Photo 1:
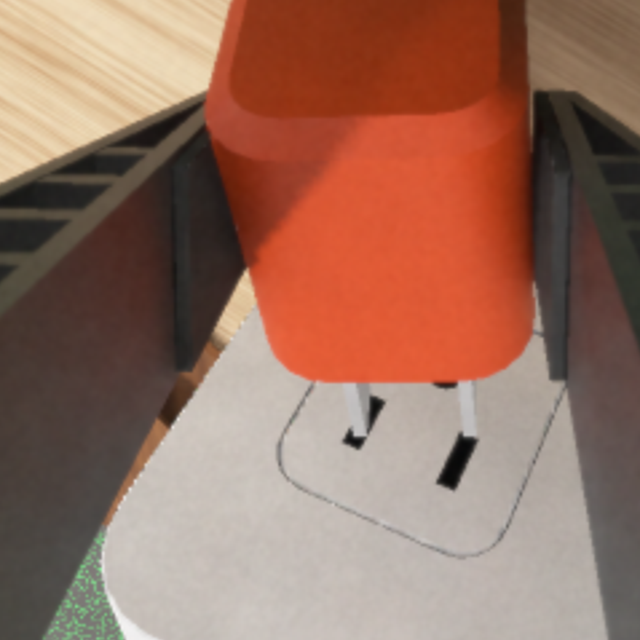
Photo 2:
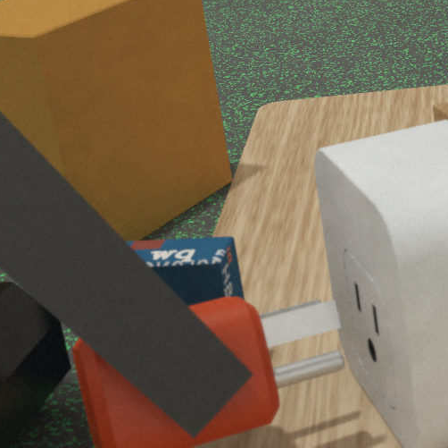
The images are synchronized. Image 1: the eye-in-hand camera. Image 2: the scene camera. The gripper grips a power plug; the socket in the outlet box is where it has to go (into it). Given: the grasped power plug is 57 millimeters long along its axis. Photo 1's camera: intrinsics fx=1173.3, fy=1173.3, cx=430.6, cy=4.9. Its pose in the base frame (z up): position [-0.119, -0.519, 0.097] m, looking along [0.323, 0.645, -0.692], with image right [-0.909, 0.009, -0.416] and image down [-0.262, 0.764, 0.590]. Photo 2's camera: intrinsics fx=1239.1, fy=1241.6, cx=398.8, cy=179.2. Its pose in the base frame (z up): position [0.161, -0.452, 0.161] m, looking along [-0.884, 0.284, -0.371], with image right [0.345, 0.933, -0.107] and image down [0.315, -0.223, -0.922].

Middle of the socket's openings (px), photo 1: x=427, y=406
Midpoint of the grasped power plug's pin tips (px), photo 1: x=418, y=374
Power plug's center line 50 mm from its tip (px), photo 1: x=375, y=76
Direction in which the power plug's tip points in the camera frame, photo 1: [0.07, 0.76, 0.64]
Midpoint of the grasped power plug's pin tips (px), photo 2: x=335, y=334
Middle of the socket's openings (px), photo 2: x=369, y=328
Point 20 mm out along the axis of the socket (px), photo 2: x=286, y=350
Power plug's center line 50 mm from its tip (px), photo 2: x=118, y=394
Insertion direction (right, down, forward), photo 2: [0.93, -0.22, 0.28]
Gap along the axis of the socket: 8 mm
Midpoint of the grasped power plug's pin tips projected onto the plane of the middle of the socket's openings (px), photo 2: x=369, y=325
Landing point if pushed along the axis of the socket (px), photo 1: x=419, y=411
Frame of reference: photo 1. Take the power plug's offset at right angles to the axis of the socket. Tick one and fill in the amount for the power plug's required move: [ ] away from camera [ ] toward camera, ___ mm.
Away from camera, 1 mm
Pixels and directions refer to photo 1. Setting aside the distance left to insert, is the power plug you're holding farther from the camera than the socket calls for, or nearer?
Nearer
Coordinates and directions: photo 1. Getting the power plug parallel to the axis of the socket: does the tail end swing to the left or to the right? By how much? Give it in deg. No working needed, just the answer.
Right, 4 deg
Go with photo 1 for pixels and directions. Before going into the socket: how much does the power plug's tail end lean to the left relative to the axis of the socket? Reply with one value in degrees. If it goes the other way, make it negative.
4
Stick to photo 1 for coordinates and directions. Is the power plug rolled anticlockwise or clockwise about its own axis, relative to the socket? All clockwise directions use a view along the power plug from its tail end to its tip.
Anticlockwise
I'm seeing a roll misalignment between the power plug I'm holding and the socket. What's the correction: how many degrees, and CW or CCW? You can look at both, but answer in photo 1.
23° CW
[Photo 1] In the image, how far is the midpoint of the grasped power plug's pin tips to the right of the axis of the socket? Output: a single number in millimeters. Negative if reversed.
-1
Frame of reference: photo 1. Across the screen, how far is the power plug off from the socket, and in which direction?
1 mm to the left
